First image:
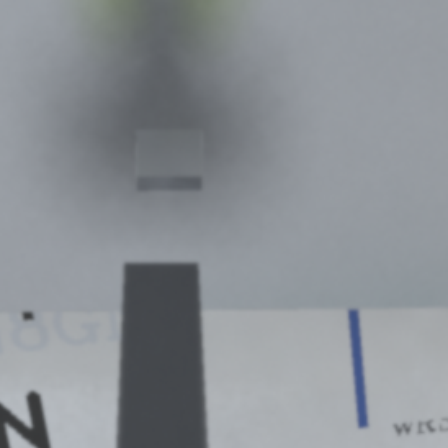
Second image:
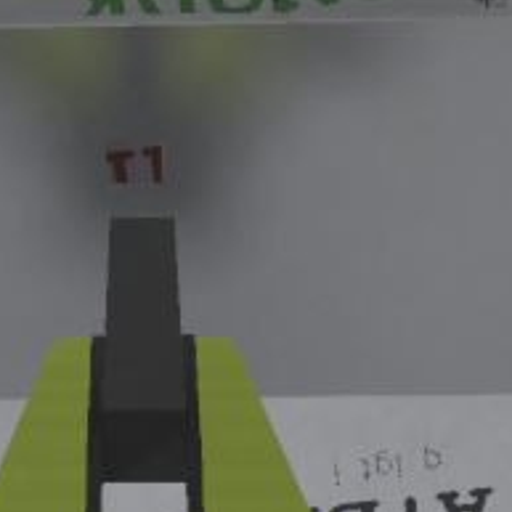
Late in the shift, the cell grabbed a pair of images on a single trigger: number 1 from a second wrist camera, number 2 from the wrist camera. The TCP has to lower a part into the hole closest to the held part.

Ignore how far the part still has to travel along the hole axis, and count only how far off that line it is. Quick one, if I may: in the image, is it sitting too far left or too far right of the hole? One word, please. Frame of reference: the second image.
right
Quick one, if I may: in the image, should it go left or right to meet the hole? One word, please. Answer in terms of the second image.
left
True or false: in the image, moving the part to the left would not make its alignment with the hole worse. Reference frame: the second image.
True
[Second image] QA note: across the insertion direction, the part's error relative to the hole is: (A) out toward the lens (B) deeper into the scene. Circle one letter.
A
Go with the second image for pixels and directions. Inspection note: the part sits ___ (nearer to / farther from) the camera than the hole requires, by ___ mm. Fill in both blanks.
Nearer to, 2 mm
